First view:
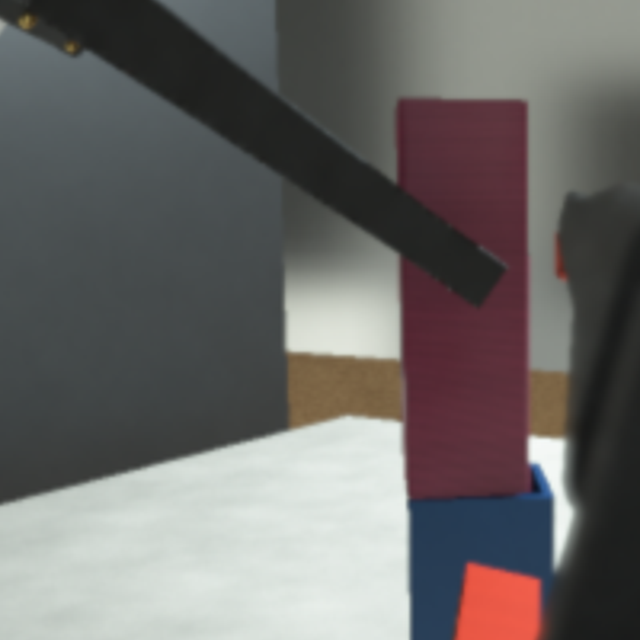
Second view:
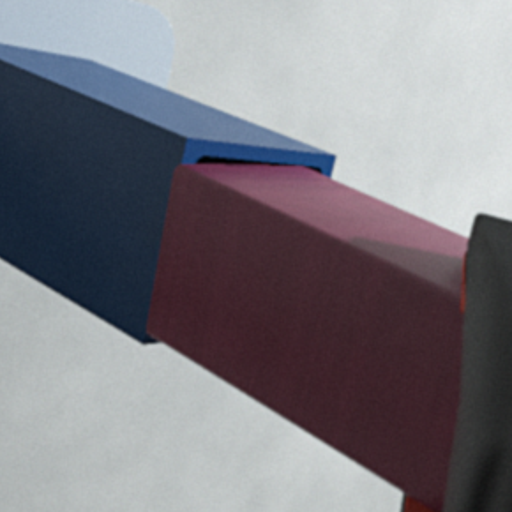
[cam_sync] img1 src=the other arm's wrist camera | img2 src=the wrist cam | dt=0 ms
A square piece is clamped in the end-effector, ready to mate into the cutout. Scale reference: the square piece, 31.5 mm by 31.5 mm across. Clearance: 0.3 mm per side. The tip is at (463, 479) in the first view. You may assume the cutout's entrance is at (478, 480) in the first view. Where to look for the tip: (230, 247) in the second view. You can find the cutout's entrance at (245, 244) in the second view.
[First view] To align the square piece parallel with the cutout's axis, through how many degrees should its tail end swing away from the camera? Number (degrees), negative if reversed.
1

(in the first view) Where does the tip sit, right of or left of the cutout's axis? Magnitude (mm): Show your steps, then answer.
Tip at (463, 479), cutout at (478, 480)
Gap along the axis ≈ 0.5 mm
Pushed straight in, it lands at (463, 481)
Its miss has a component of 15.0 px left
Scale that way ≈ 3.71 px/mm
Offset = 15.0 / 3.71 = 4.0 mm
Final answer: 4.0 mm left

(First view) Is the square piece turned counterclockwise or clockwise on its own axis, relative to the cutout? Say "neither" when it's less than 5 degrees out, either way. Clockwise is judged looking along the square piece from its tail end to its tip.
neither

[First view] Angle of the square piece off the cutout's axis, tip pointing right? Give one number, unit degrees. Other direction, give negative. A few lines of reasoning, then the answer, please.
Tip at (463, 479)
50 mm back along its center line: (461, 295)
If it were straight, that would be at (461, 294)
The difference has a component of 0.0 px right
At about 3.81 px/mm, that's 0.0 / 3.81 = 0.0 mm
Its tail end leans asin(0.0 / 50) = 0° that way
Final answer: 0

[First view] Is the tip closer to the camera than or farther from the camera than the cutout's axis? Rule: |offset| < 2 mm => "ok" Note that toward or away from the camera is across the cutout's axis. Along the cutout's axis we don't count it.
ok

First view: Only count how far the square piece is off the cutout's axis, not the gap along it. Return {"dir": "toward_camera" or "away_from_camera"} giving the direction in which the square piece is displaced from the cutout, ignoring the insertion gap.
{"dir": "toward_camera"}

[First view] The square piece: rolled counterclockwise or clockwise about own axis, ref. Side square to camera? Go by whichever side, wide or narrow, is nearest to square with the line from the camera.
Counterclockwise
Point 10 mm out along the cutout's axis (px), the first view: (478, 444)
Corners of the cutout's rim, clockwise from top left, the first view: (419, 468), (531, 464), (543, 494), (418, 498)
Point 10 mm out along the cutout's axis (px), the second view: (282, 262)
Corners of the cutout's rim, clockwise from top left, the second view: (196, 154), (324, 167), (287, 319), (158, 329)
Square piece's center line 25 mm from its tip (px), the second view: (327, 297)
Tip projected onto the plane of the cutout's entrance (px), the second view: (228, 247)
